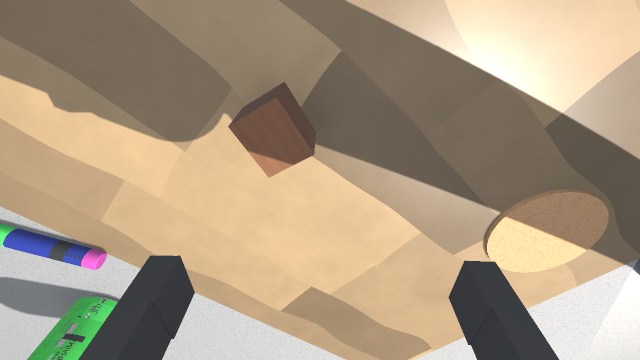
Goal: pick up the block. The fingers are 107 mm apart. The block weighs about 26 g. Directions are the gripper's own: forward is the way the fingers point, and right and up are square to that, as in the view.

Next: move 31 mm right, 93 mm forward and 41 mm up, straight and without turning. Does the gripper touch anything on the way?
Yes.

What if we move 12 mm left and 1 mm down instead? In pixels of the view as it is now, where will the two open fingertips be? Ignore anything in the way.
(159, 276) and (425, 281)

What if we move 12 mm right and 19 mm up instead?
(206, 241) and (502, 246)

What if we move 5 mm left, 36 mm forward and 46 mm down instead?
(224, 273) and (402, 277)

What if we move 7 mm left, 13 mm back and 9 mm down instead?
(159, 319) and (443, 324)

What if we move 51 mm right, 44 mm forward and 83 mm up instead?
(317, 32) and (610, 35)

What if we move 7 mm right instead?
(206, 275) and (474, 279)

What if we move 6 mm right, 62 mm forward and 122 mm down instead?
(264, 307) and (392, 310)
